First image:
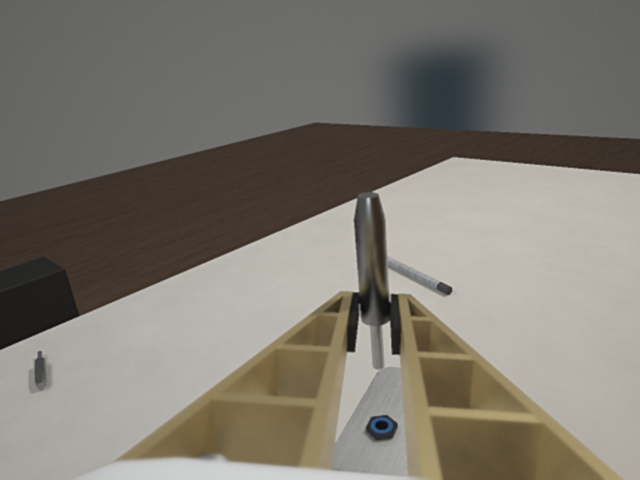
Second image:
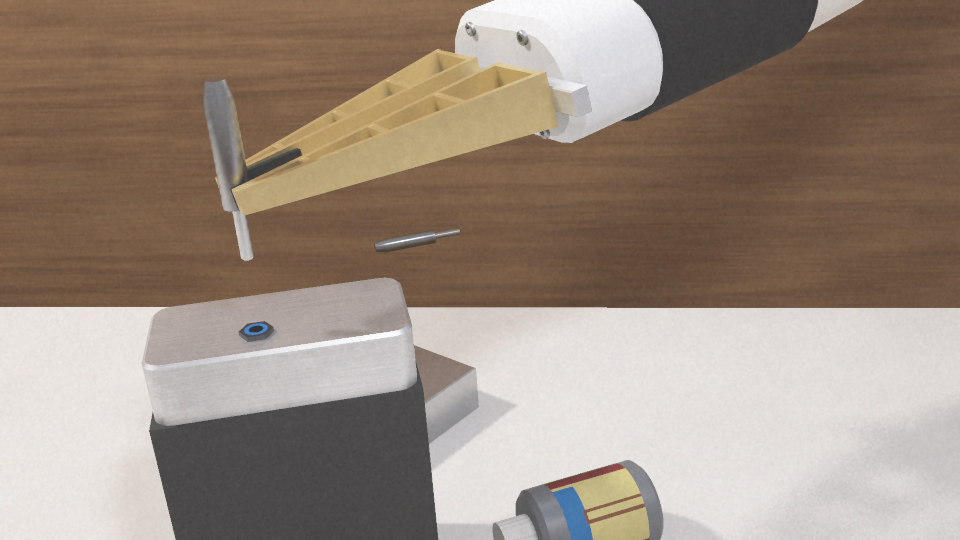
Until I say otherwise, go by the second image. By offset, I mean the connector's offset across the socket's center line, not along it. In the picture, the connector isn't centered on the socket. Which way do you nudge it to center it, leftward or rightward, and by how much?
Leftward, 1.3 mm
